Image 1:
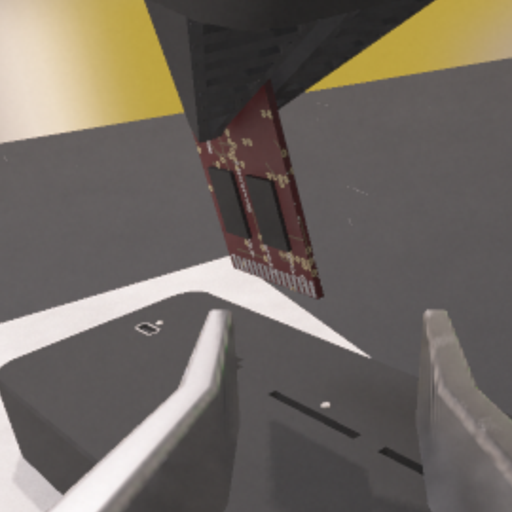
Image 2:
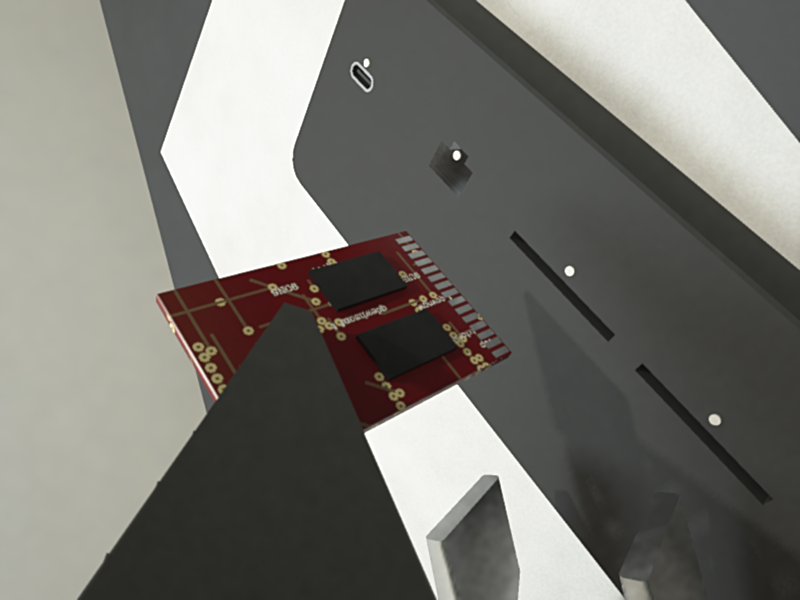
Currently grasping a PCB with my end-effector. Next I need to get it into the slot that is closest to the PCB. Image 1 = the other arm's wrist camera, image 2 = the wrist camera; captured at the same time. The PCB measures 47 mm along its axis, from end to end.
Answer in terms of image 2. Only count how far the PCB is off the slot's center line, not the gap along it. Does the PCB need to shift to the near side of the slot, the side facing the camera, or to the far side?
near
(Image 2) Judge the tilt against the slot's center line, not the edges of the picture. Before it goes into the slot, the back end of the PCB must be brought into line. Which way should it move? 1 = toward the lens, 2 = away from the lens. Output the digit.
1
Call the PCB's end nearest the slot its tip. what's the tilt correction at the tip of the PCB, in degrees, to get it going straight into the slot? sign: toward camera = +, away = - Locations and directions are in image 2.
-4.7°
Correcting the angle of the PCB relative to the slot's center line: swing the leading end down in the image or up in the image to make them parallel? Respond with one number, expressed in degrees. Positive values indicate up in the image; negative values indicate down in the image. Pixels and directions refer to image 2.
-3.7
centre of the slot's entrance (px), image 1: (311, 413)
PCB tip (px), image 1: (276, 282)
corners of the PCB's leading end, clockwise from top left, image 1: (233, 268), (239, 265), (324, 296), (318, 300)
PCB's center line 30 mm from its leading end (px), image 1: (238, 145)
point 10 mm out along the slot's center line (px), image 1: (304, 373)
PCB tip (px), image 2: (455, 290)
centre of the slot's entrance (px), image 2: (559, 283)
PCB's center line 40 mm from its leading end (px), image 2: (256, 364)
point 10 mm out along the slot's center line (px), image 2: (534, 291)
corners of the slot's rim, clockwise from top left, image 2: (514, 230), (615, 334), (608, 342), (509, 237)
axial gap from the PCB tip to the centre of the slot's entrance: 30 mm
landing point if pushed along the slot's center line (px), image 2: (544, 266)
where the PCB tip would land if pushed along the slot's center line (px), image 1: (299, 406)
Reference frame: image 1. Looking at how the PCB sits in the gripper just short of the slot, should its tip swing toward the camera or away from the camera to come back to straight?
Its tip should swing 3.8° toward the camera.
